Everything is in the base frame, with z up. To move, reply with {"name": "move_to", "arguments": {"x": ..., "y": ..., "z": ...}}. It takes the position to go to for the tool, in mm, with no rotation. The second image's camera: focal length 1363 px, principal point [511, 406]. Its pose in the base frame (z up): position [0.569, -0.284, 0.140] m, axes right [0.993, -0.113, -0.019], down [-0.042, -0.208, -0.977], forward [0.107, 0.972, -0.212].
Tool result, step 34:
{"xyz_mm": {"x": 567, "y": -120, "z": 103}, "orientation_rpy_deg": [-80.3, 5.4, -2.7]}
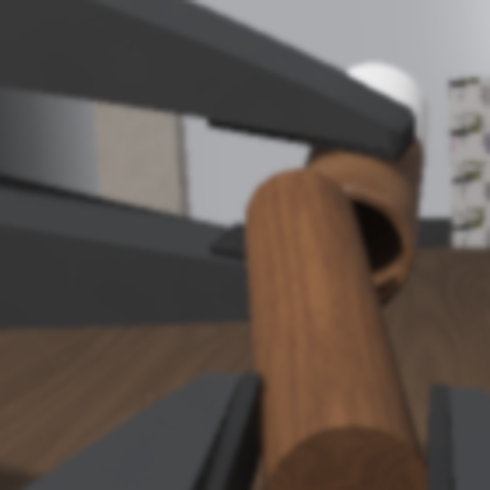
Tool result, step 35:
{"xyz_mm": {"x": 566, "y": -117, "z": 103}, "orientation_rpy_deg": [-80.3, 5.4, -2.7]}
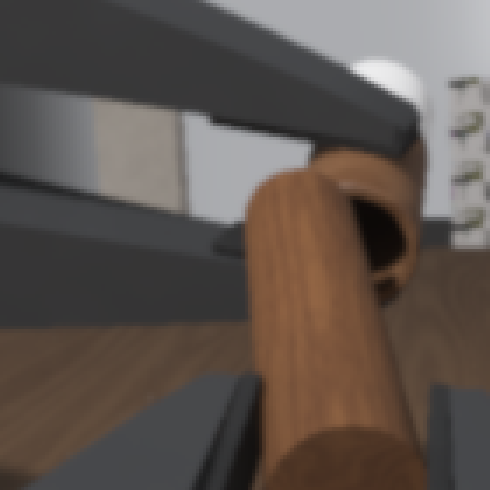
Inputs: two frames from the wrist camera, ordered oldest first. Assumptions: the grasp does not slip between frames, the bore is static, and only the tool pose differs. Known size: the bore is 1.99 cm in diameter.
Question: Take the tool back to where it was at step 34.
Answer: {"name": "move_to", "arguments": {"x": 567, "y": -120, "z": 103}}
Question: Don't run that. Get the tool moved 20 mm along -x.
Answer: {"name": "move_to", "arguments": {"x": 546, "y": -117, "z": 103}}
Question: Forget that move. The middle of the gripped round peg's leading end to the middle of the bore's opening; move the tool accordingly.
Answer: {"name": "move_to", "arguments": {"x": 574, "y": -109, "z": 97}}
